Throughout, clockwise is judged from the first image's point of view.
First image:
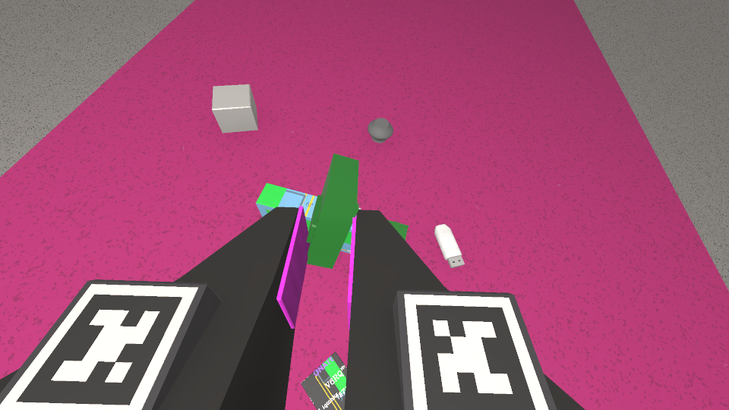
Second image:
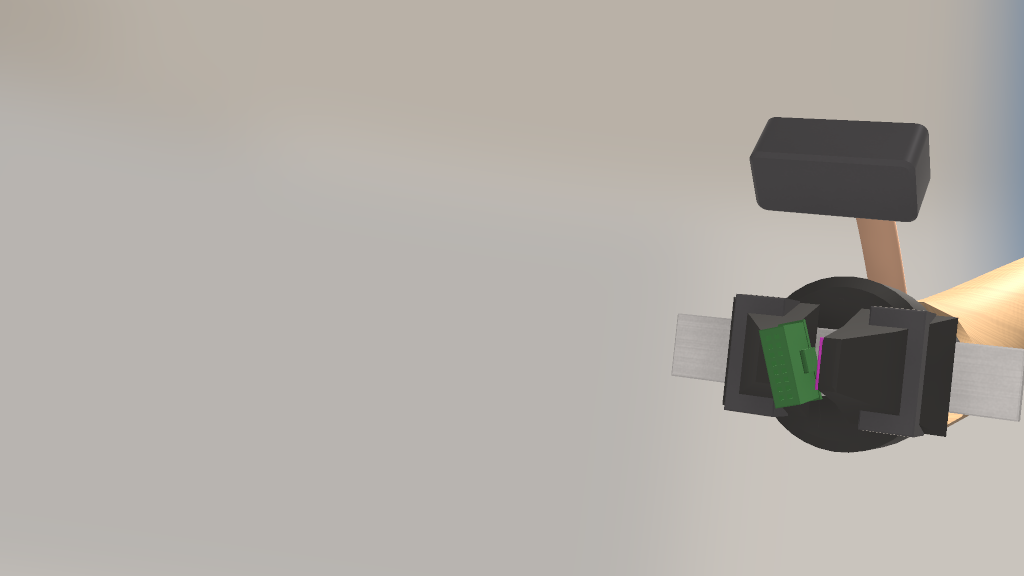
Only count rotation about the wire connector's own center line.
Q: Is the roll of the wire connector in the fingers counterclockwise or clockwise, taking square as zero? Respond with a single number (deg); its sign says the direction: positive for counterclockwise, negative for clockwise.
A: -17
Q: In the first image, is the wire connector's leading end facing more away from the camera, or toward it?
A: Away
